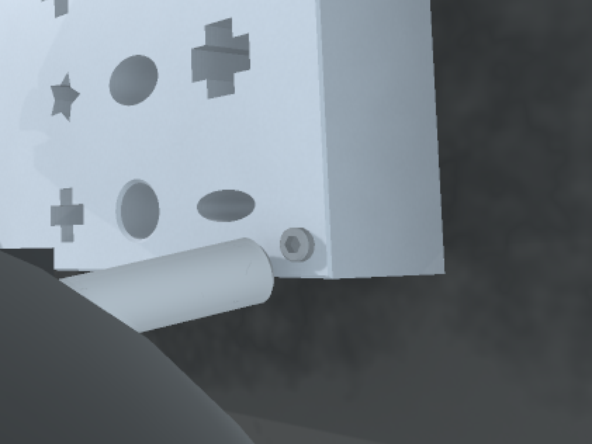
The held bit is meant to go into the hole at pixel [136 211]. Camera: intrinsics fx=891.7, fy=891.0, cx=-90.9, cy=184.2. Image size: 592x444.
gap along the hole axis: 1.6 mm
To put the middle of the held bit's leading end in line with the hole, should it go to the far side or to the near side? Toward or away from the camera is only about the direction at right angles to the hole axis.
far side
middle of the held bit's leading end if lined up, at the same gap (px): (130, 211)
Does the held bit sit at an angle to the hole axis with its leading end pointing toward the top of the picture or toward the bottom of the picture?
up
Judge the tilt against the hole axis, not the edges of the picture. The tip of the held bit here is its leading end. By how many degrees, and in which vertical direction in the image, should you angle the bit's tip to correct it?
11° down
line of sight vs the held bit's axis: 58°
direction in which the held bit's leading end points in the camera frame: [0.96, -0.19, 0.21]
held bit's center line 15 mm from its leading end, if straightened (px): (192, 271)
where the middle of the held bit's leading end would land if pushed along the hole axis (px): (264, 268)
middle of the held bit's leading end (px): (257, 268)
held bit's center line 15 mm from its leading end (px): (179, 287)
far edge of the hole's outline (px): (118, 212)
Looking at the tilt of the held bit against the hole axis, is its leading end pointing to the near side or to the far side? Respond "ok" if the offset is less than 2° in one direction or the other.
near side
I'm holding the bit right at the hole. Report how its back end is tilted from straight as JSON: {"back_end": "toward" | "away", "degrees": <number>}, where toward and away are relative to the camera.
{"back_end": "away", "degrees": 16}
